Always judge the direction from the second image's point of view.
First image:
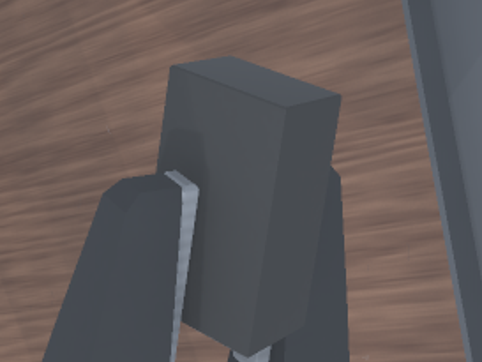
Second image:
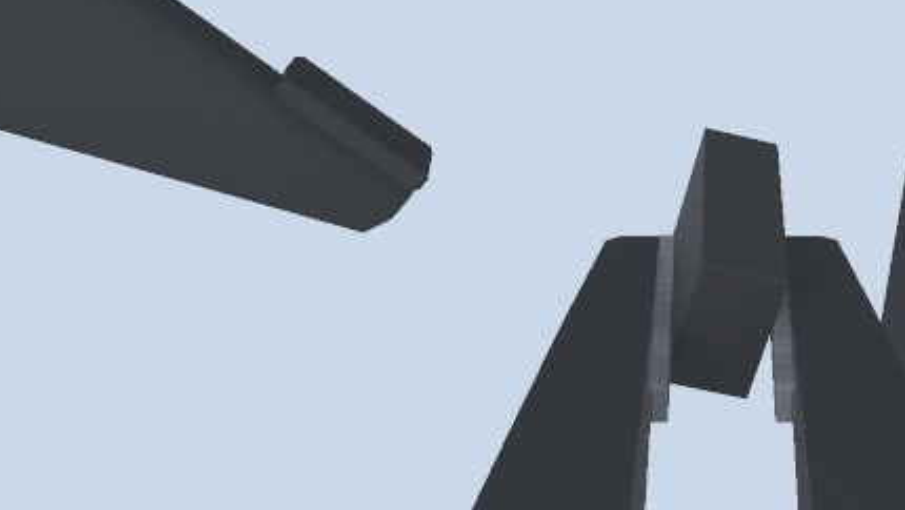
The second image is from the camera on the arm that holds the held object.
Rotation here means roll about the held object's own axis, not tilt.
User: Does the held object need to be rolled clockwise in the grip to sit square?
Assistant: no
